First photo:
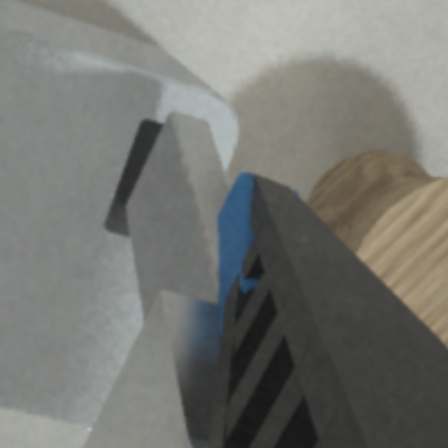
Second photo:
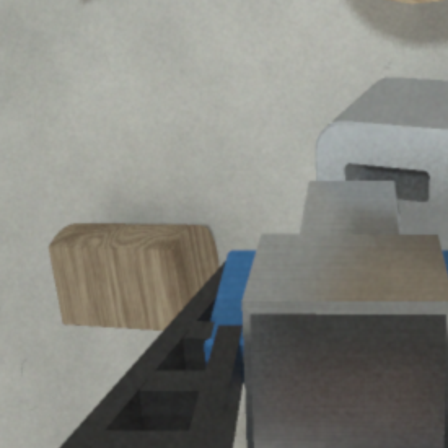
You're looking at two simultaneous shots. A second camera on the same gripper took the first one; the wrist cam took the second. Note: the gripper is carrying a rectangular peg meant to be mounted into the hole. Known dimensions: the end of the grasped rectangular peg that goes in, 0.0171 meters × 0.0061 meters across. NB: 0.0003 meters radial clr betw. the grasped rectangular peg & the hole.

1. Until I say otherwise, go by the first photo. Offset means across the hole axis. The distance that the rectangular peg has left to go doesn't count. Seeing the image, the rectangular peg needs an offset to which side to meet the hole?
The left
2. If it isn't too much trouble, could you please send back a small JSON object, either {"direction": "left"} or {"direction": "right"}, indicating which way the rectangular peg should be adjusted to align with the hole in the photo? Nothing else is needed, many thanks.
{"direction": "left"}
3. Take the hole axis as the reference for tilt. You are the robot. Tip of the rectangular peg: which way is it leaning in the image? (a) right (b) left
a
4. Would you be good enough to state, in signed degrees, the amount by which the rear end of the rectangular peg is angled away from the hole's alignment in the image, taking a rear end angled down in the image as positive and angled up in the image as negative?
+16°
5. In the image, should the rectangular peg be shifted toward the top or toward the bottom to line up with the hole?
Toward the bottom
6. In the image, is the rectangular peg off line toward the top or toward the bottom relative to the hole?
Toward the top
